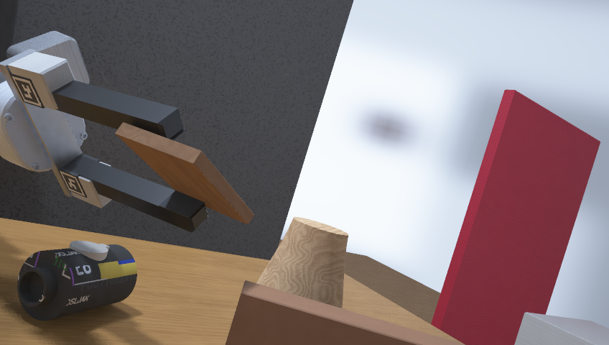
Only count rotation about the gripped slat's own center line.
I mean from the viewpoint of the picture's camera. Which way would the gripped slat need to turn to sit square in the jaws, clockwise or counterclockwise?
clockwise

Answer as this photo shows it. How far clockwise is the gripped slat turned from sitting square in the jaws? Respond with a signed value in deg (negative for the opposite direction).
-23

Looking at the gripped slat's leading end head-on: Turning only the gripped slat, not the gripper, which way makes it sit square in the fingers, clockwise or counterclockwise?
clockwise

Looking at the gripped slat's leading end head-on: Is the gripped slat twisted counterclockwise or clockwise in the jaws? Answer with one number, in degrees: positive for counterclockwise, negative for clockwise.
23
